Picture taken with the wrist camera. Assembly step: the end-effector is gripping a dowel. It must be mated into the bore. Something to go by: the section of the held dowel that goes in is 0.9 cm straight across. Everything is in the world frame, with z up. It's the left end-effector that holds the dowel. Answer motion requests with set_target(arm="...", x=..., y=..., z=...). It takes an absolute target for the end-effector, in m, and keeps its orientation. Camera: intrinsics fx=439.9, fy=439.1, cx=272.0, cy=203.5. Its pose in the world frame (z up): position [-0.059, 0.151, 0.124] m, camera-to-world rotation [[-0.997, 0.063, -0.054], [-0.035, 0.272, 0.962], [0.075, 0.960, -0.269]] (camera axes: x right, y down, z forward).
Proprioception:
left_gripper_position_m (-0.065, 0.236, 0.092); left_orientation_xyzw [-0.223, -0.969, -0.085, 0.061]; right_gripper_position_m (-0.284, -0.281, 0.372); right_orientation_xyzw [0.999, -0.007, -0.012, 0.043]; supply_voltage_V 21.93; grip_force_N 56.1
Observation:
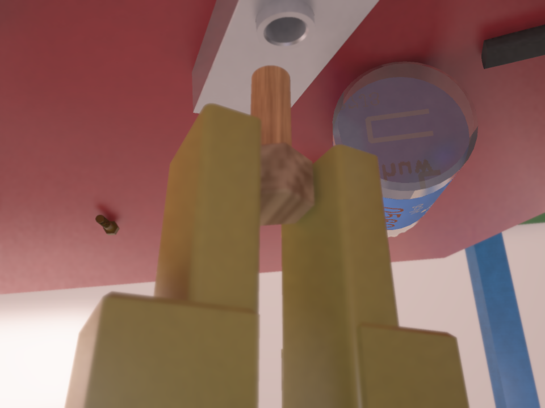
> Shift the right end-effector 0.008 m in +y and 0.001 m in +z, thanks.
set_target(arm="right", x=-0.284, y=-0.273, z=0.373)
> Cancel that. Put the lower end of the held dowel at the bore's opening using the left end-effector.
set_target(arm="left", x=-0.069, y=0.233, z=0.082)
